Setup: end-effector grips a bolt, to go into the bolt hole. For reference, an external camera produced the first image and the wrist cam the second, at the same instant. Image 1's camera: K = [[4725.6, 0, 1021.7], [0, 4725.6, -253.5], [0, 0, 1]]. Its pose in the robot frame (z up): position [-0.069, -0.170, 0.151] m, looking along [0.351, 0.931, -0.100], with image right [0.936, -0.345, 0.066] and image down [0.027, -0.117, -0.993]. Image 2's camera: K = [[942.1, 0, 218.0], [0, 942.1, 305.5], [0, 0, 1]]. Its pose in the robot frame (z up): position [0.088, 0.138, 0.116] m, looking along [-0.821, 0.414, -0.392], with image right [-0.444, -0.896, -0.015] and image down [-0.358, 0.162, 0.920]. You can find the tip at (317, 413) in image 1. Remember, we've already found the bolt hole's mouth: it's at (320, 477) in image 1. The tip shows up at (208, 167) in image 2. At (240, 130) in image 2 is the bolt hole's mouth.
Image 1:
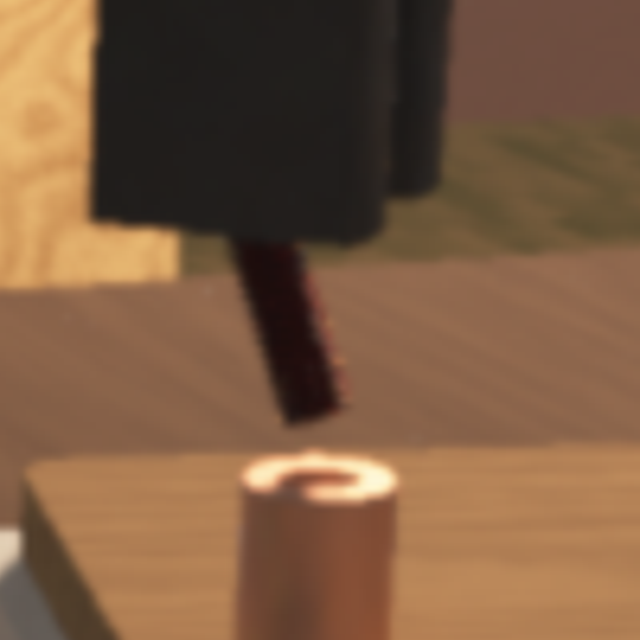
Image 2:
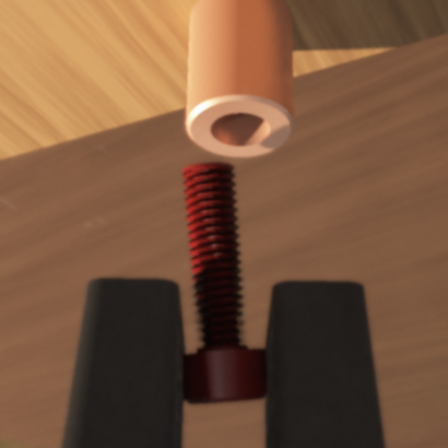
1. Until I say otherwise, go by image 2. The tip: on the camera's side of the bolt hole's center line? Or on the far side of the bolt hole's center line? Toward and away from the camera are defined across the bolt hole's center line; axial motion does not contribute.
far side
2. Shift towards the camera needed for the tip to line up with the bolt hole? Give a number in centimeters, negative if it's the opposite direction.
0.14
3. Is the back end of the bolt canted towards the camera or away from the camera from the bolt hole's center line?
away
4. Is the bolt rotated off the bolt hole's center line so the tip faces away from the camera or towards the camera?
towards
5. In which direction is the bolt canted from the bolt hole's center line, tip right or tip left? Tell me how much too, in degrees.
left, 5.2 degrees
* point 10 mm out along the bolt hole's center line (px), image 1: (327, 349)
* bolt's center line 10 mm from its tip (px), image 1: (279, 291)
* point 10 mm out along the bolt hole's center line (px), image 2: (239, 209)
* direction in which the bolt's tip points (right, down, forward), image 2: [-0.08, -0.99, 0.07]
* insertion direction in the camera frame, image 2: [0.02, -0.92, 0.39]
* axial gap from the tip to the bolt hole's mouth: 0.40 cm
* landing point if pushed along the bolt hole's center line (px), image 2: (209, 136)
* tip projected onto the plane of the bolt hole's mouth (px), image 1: (314, 465)
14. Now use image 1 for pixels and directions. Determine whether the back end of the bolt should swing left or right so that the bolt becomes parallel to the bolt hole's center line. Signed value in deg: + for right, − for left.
19.5
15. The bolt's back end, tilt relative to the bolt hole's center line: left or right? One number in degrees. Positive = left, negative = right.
19.5
